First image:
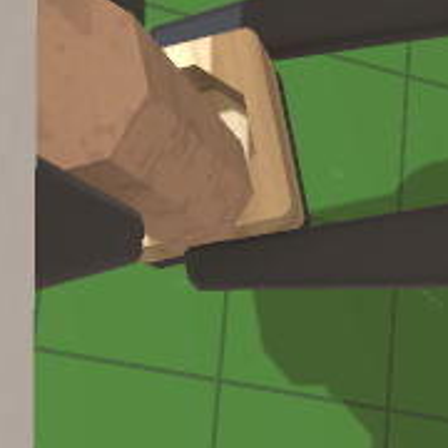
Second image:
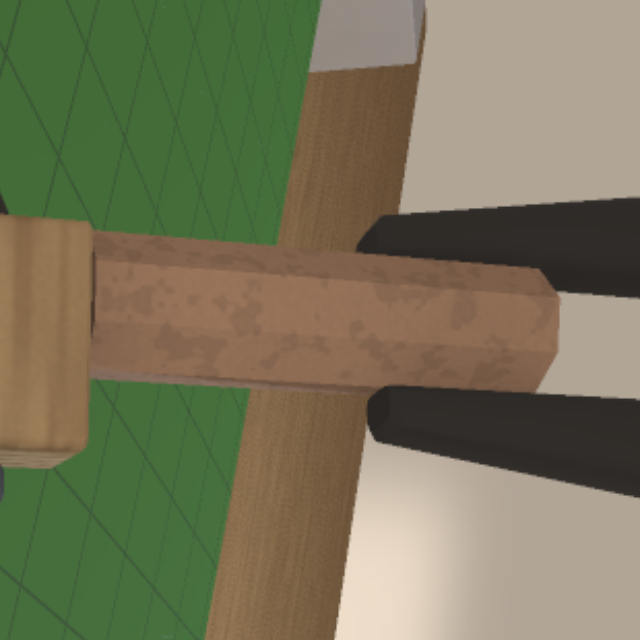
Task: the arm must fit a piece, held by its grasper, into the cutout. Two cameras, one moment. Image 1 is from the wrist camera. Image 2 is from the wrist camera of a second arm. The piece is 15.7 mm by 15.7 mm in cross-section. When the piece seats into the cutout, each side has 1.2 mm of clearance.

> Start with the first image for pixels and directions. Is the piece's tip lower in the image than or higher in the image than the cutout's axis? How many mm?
Lower, 5.8 mm
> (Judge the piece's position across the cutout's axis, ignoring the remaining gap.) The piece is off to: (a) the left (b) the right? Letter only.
b
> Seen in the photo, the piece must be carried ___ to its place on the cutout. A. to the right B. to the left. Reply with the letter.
B
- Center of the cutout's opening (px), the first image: (180, 140)
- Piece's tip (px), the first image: (188, 183)
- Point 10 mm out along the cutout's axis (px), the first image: (163, 124)
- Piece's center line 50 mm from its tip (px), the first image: (73, 94)
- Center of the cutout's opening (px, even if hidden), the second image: (70, 355)
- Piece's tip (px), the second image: (81, 305)
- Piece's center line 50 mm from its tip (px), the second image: (472, 334)
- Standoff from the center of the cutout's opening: 1.2 mm
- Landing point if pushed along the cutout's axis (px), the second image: (71, 305)
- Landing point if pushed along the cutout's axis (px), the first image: (190, 185)
